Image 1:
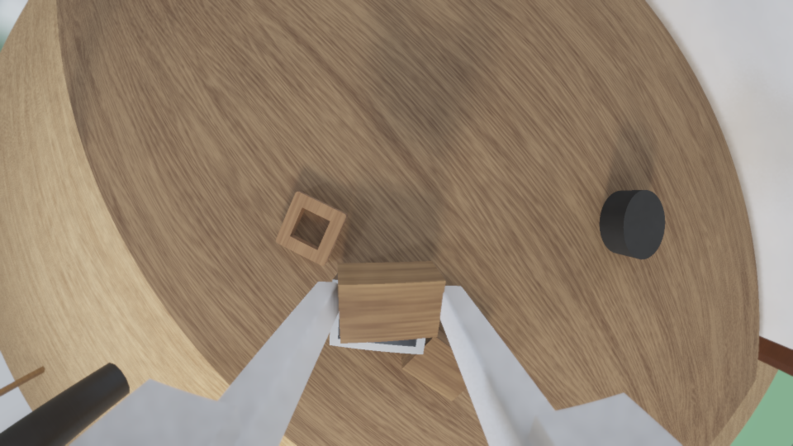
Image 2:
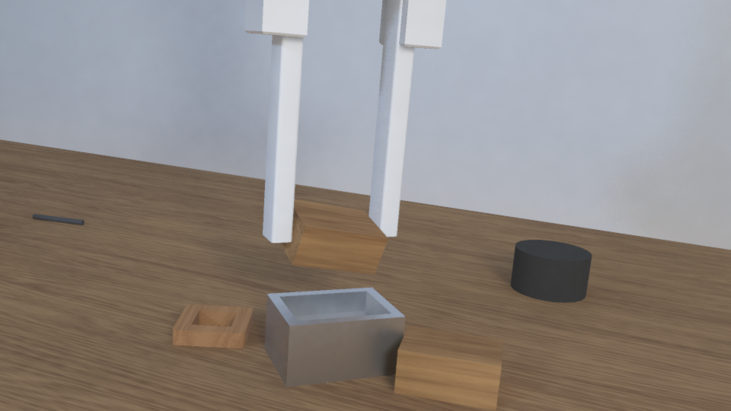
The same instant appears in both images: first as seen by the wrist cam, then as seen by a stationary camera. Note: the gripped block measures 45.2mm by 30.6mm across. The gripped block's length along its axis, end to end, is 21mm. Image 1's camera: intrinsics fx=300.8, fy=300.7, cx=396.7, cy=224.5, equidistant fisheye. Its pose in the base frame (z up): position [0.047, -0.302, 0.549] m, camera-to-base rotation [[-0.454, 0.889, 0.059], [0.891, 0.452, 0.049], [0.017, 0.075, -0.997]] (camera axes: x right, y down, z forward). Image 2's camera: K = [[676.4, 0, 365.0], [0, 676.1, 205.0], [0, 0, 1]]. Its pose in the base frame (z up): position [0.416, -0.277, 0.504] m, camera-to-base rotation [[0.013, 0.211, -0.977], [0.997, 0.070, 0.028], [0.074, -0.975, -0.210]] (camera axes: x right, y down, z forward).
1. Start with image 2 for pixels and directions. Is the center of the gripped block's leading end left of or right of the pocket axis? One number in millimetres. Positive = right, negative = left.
-7

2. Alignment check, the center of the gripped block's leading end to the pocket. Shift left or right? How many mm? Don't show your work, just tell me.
7 mm right

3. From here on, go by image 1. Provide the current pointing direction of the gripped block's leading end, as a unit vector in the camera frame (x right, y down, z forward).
[-0.19, -0.31, 0.93]

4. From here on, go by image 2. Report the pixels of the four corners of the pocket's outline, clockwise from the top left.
(279, 296), (366, 291), (391, 313), (297, 320)

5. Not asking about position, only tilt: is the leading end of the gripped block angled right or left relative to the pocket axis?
left

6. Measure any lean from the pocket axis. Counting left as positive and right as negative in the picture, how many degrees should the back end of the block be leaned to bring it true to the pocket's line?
15°

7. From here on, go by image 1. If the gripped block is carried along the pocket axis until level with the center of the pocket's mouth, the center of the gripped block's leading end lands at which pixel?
(385, 280)

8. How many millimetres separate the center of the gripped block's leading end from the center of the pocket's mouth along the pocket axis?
18 mm

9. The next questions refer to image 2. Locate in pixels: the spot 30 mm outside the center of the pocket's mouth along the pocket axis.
(338, 244)

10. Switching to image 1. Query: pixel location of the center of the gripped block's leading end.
(384, 290)

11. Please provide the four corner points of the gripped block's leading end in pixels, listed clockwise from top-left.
(337, 263), (431, 260), (425, 313), (339, 317)

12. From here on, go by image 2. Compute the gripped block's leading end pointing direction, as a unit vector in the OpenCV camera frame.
[-0.33, 0.89, 0.32]

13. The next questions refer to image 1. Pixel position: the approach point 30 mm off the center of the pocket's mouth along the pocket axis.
(376, 342)

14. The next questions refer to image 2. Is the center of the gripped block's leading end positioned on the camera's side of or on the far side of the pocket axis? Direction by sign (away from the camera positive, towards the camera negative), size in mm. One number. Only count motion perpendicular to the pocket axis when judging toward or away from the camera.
+22

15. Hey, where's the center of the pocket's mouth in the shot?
(334, 304)

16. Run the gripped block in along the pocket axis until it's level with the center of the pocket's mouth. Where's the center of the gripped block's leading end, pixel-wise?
(321, 288)

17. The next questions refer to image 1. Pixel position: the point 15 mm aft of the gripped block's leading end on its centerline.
(389, 307)

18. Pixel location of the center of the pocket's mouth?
(379, 319)

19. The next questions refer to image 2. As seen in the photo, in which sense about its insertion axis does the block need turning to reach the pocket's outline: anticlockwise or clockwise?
clockwise

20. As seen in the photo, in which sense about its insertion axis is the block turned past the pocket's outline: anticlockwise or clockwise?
anticlockwise

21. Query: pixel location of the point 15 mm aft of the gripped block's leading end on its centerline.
(333, 228)

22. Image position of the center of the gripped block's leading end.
(324, 254)

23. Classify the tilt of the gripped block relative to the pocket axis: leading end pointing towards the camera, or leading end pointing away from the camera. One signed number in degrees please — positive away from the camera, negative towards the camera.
+8

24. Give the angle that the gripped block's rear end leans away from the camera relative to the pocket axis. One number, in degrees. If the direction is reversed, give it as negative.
-8
